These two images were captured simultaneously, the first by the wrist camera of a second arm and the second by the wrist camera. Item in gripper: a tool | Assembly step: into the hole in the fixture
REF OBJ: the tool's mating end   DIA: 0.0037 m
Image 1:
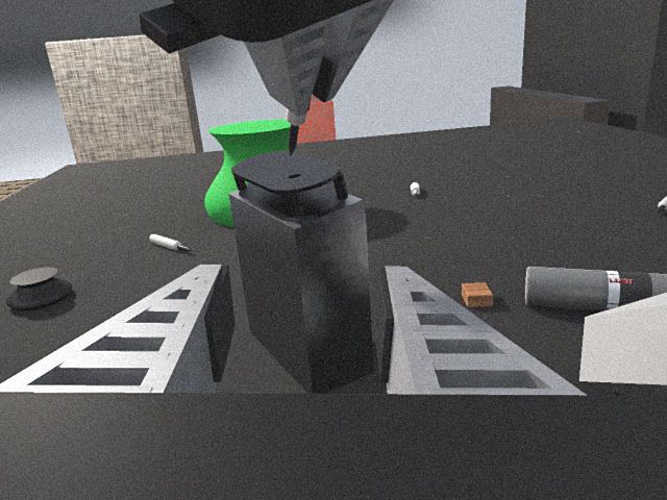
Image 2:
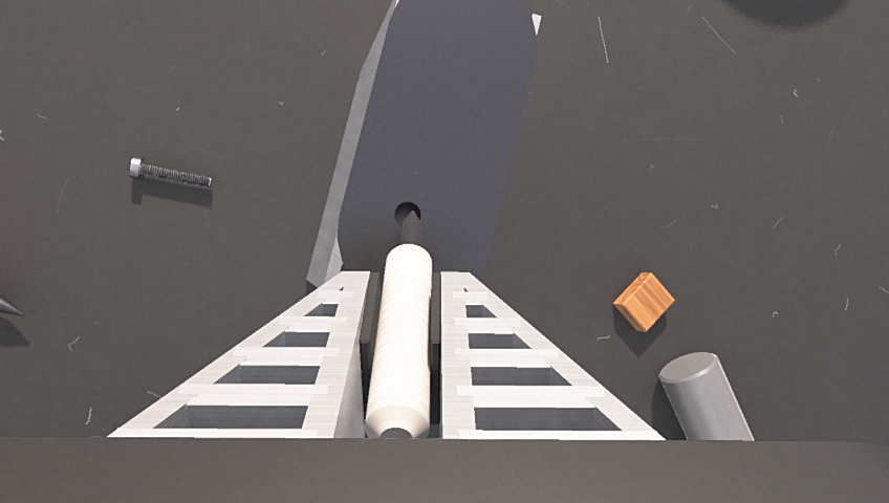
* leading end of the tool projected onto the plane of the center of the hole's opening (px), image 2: (411, 216)
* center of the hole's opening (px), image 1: (294, 176)
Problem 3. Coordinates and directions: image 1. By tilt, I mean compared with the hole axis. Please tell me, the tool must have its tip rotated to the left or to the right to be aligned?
To the right.
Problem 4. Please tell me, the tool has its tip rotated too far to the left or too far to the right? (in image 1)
Too far to the left.
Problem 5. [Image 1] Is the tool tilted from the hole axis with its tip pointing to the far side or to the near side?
far side
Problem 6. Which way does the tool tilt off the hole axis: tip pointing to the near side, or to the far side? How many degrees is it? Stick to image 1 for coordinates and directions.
far side, 30°
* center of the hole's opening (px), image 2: (407, 214)
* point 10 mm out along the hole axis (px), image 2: (409, 209)
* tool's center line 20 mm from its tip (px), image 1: (295, 119)
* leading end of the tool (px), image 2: (412, 211)
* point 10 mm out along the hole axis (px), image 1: (288, 154)
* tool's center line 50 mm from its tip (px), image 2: (400, 377)
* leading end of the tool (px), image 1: (290, 155)
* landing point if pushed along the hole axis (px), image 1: (295, 175)
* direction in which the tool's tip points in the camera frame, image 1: [-0.16, 0.60, 0.78]
